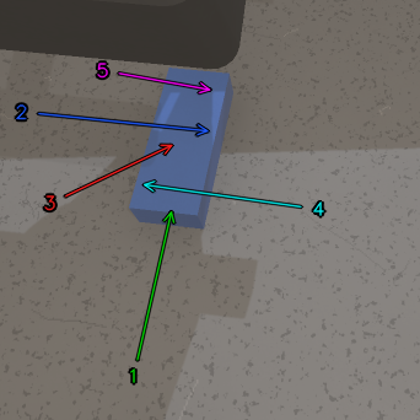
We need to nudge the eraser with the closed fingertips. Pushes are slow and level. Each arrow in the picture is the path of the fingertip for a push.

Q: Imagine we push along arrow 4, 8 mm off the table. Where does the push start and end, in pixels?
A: From (301, 206) to (144, 184)

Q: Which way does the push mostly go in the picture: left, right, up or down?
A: left

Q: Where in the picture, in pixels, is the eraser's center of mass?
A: (185, 145)

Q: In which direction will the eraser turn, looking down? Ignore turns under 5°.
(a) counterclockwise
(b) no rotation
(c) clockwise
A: c
